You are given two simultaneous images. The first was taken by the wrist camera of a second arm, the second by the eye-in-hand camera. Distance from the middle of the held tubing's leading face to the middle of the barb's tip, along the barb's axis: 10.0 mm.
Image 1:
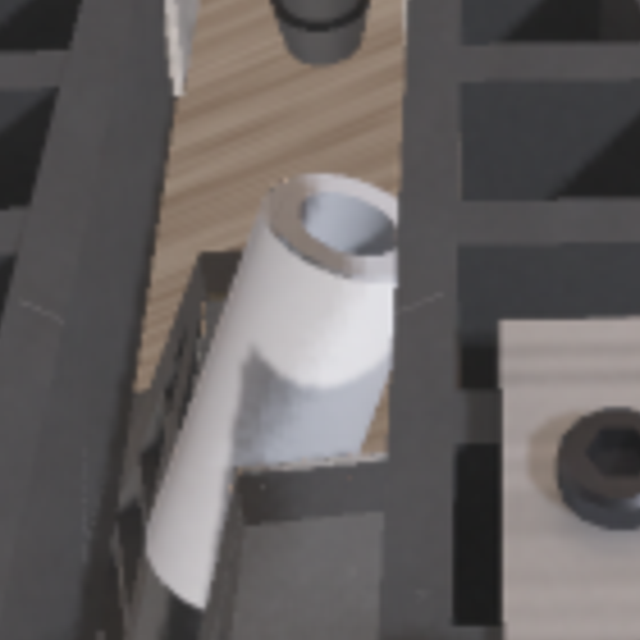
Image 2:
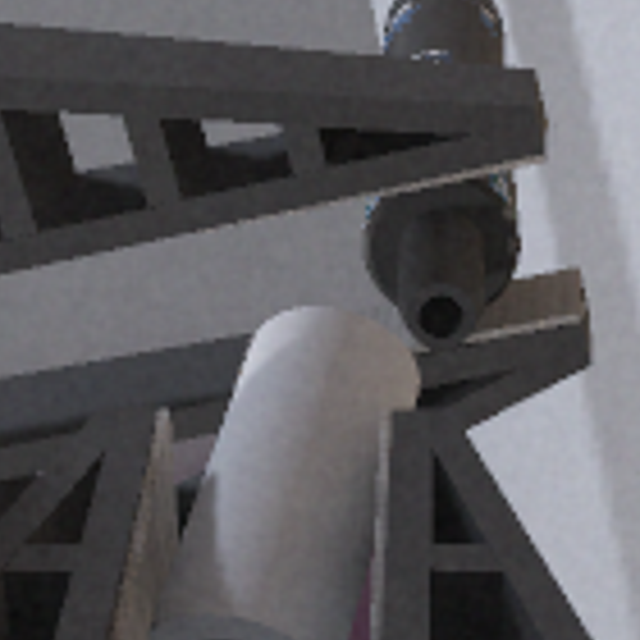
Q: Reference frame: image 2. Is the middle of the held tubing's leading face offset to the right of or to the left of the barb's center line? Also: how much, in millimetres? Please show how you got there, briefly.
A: Leading end at (335, 367), barb at (440, 317)
Gap along the axis ≈ 10.0 mm
Pushed straight on, it lands at (342, 317)
Its miss has a component of 98.3 px left
Scale that way ≈ 13.71 px/mm
Offset = 98.3 / 13.71 = 7.2 mm
Final answer: 7.2 mm left

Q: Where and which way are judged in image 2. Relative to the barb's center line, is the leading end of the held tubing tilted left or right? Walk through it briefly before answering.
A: Leading end at (335, 367)
20 mm back along its center line: (265, 585)
If it were straight, that would be at (320, 487)
The difference has a component of 51.0 px left
At about 16.19 px/mm, that's 51.0 / 16.19 = 3.2 mm
Its rear end leans asin(3.2 / 20) = 9° that way, so its leading end points right
Final answer: Right

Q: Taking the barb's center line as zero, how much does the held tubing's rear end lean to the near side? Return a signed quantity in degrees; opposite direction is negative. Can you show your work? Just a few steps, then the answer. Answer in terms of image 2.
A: Leading end at (335, 367)
20 mm back along its center line: (265, 585)
If it were straight, that would be at (320, 487)
The difference has a component of 115.1 px to the far side
At about 14.58 px/mm, that's 115.1 / 14.58 = 7.9 mm
Its rear end leans asin(7.9 / 20) = 23° that way, so its leading end points to the near side
Final answer: -23
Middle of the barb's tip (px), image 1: (323, 38)
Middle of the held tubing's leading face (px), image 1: (349, 223)
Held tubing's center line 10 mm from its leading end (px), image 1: (304, 348)
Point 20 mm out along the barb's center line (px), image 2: (439, 423)
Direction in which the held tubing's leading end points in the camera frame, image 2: [0.17, -0.69, 0.71]
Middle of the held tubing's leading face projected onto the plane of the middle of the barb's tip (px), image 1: (342, 114)

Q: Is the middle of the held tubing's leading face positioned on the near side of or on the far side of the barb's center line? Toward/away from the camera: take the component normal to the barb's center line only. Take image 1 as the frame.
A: Near side

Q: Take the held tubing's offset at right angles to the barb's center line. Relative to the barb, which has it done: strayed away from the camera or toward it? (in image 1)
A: toward
